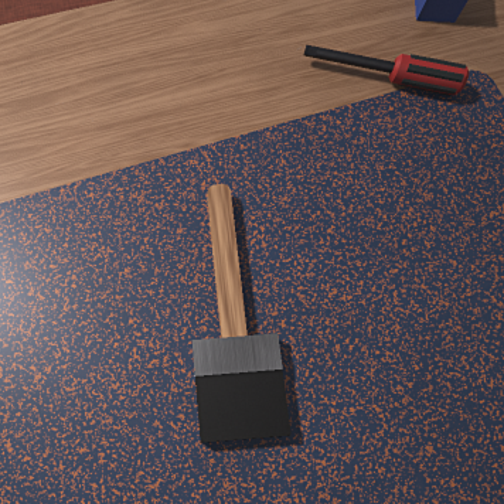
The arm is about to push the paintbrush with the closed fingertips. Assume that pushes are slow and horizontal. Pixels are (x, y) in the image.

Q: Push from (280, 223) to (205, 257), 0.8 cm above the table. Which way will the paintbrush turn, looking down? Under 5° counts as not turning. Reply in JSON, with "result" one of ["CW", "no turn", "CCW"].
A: {"result": "CCW"}
